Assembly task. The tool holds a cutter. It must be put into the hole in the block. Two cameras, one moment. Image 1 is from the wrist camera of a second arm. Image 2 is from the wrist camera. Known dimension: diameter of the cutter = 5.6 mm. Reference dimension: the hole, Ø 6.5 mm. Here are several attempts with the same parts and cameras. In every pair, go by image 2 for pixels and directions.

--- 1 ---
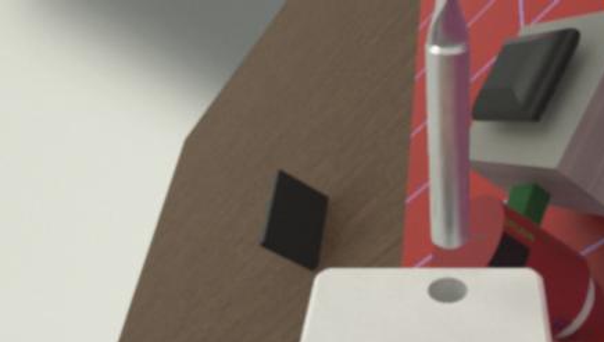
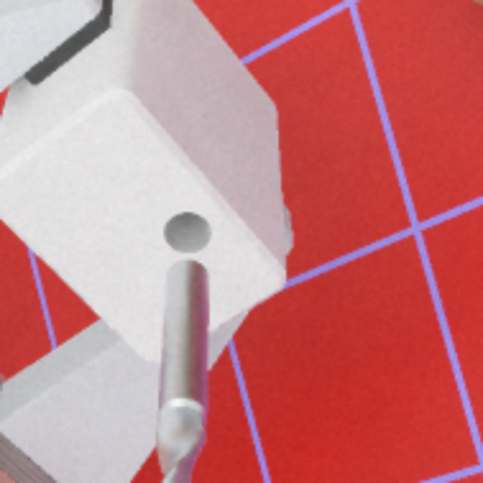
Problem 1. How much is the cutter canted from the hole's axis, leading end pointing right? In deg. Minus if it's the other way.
0
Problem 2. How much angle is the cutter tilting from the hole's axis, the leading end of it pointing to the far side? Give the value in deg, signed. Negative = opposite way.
0
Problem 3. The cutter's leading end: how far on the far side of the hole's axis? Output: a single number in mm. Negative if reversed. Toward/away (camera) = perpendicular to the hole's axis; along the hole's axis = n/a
0
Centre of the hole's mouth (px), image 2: x=187, y=233
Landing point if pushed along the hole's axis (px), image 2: x=189, y=235

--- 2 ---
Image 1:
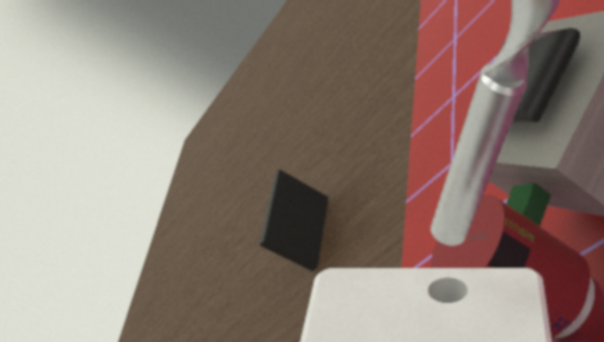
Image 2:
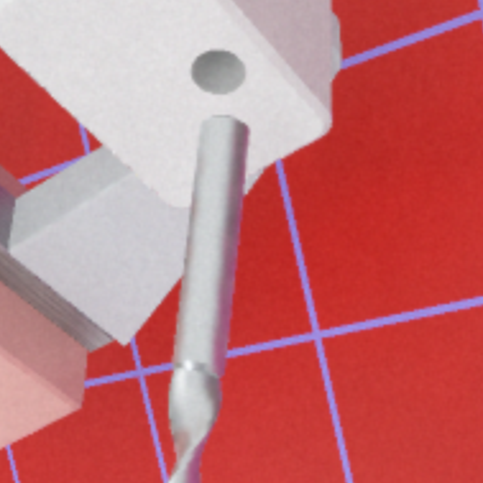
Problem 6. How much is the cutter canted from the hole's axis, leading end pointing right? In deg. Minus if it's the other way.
2
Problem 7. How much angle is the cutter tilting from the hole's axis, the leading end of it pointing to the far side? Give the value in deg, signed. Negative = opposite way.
-20
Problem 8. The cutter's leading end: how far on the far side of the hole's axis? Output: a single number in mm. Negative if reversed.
-1
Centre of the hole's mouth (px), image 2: x=218, y=72
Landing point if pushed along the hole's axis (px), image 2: x=229, y=67

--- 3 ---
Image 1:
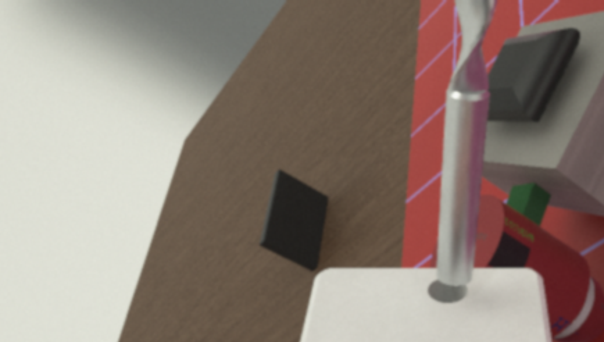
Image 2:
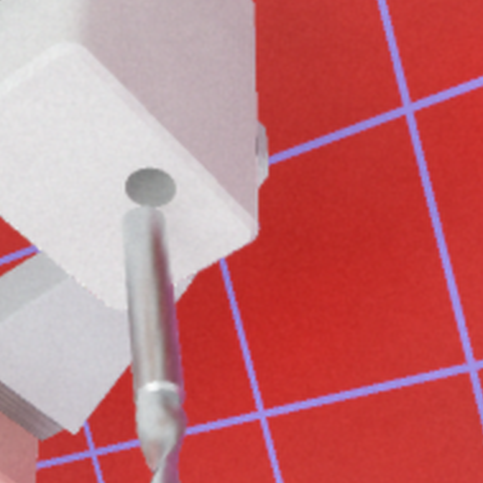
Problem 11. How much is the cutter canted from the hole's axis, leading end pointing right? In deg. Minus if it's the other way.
-6
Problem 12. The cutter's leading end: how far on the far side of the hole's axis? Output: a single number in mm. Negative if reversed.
2
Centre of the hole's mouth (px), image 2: x=150, y=188
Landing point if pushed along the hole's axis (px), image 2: x=144, y=199

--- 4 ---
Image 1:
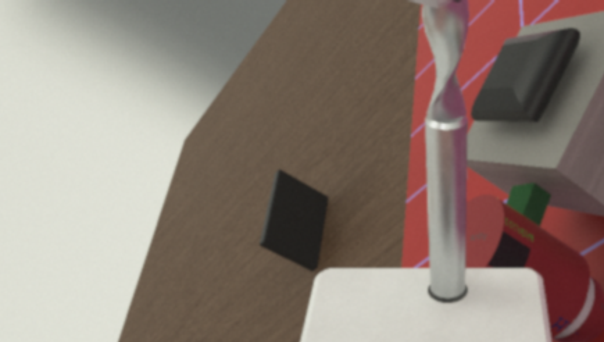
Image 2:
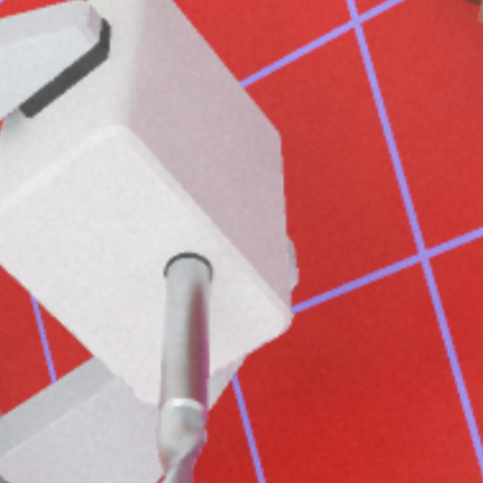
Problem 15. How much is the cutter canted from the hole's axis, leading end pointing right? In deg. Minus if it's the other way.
0
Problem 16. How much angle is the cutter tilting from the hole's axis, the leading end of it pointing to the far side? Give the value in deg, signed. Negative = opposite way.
0
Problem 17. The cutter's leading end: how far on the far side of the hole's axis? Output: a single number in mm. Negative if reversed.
0
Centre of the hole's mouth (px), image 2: x=188, y=273
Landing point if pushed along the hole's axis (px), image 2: x=188, y=273

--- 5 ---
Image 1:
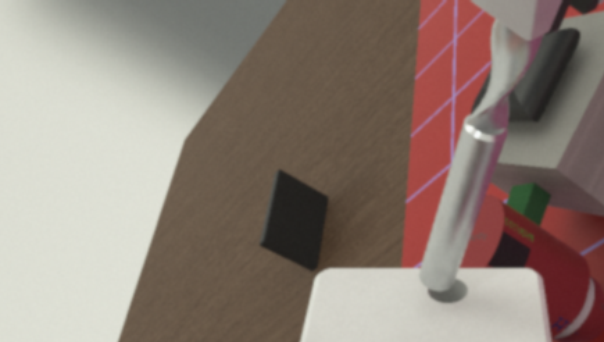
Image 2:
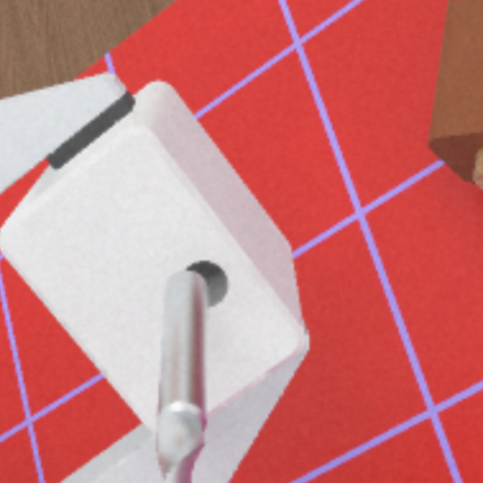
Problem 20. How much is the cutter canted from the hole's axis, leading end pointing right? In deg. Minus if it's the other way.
-3
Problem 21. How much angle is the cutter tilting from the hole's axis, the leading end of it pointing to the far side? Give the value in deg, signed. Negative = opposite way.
-16
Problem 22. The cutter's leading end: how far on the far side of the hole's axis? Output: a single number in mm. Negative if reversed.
0
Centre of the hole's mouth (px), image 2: x=204, y=284
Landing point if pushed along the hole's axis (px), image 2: x=187, y=280
